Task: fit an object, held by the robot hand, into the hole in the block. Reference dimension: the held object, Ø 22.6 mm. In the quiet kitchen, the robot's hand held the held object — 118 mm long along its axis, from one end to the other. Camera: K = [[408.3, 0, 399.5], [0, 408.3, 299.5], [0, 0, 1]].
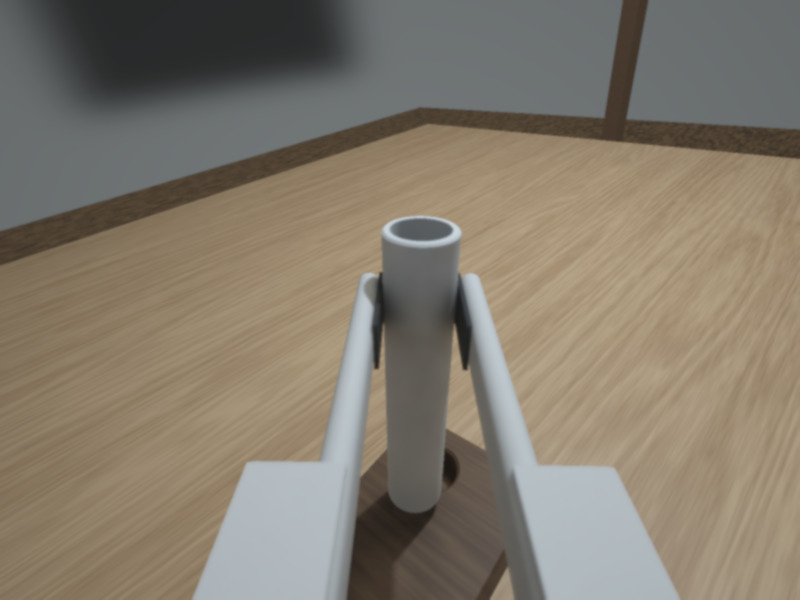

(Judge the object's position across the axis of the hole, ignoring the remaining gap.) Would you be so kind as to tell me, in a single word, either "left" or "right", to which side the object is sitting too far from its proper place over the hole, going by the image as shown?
left
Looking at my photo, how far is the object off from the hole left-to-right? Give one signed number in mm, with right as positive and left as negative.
-9.4 mm
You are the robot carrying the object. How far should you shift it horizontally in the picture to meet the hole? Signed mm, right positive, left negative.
+9.4 mm
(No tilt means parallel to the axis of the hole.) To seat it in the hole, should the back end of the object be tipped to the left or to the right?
left
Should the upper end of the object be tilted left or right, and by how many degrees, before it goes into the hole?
Left, 6 degrees
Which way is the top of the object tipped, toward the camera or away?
away
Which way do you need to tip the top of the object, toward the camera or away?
toward
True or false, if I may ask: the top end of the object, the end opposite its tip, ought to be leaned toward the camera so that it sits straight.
True
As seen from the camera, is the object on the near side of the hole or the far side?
near
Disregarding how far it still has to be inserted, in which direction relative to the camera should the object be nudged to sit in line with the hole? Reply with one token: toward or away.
away
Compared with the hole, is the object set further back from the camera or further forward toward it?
Further forward
